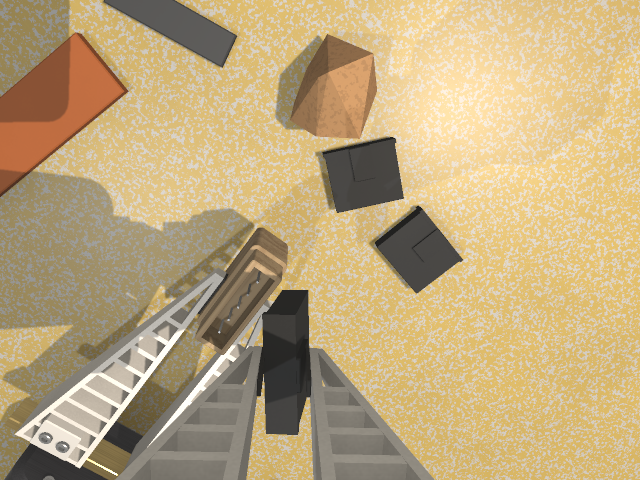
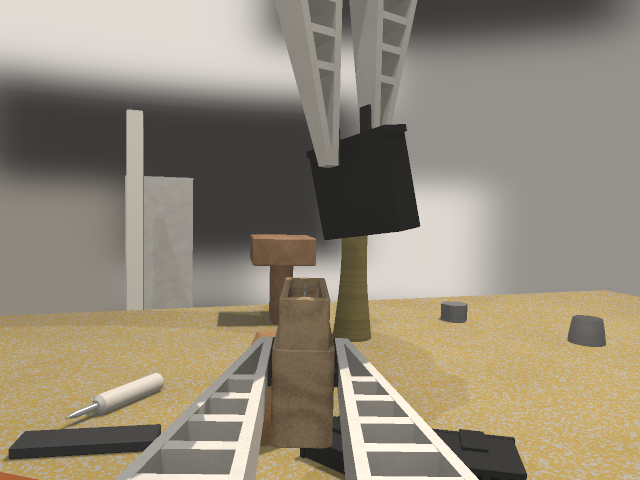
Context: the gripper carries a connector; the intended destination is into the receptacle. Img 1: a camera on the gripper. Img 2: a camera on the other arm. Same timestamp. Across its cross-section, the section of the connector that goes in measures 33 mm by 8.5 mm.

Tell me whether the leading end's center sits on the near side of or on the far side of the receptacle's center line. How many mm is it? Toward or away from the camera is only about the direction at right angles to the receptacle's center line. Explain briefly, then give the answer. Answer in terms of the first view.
The first view: leading end at x=296, y=338, receptacle at x=237, y=309
The second view: leading end at x=369, y=234, receptacle at x=305, y=286
Let g be the gap along the axis, d the offset away from the first view's camera, and s the offset to the right in the first view
s ≈ 21.2 mm
In the first view it looks 4.6 mm out along the axis: 0.43 g + 0.89 d - 0.12 s = 4.6
In the second view it looks 16.3 mm out along the axis: 0.99 g - 0.14 d + 0.08 s = 16.3
Solving: g = 14.9 mm, d = 0.8 mm
Answer: 0.8 mm to the far side
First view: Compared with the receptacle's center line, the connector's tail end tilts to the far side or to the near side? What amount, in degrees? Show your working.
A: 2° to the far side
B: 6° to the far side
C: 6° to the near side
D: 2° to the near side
If it were straight, the connector would be seen about 28° from end-on
It's seen about 22° from end-on
Its tail end leans 28 - 22 = 6° to the near side, so its leading end points to the far side
Answer: C
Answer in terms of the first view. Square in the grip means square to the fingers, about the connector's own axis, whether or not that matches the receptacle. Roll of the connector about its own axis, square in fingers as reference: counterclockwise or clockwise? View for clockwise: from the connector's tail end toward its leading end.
Counterclockwise
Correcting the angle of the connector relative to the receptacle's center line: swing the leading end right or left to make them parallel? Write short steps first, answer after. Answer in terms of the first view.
Leading end at x=296, y=338
20 mm back along its center line: x=285, y=362
If it were straight, that would be at x=296, y=371
The difference has a component of 11.5 px left
At about 3.43 px/mm, that's 11.5 / 3.43 = 3.4 mm
Its tail end leans asin(3.4 / 20) = 10° that way, so its leading end points right
Answer: Left
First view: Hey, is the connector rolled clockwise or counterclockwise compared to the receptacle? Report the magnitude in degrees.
38° counterclockwise
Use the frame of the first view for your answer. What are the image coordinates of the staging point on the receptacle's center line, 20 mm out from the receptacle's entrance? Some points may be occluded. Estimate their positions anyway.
x=230, y=336
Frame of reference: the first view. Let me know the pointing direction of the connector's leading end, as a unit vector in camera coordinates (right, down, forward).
[0.11, -0.16, 0.98]
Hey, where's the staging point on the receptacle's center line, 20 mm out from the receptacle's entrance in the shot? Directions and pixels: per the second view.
x=306, y=216
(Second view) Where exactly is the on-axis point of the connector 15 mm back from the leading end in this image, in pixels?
x=360, y=185
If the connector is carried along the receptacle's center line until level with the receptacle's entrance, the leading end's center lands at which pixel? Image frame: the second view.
x=367, y=283
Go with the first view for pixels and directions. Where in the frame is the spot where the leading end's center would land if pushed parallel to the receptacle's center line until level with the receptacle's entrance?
x=296, y=318
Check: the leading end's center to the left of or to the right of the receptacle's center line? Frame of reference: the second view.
Right
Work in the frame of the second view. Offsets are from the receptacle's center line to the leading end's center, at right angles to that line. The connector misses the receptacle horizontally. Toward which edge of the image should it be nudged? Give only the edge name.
left
